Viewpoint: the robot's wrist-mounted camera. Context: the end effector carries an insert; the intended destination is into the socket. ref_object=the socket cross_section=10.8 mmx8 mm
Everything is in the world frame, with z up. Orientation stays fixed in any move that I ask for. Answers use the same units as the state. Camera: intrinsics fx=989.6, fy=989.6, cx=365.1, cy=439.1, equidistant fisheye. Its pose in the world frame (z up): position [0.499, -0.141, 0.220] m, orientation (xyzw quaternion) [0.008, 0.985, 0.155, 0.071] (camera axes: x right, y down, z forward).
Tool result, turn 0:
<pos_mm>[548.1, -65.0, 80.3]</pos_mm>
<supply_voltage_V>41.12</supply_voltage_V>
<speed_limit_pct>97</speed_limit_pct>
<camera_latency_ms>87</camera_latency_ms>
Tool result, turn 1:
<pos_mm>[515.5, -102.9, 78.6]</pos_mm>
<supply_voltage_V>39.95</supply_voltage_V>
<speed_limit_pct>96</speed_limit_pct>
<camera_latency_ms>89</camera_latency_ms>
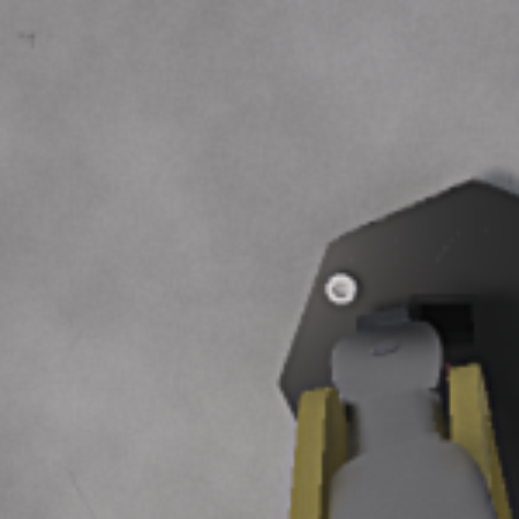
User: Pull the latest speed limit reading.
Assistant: 96%
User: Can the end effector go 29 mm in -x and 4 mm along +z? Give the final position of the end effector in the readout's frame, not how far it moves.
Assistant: [486.5, -102.9, 82.6]
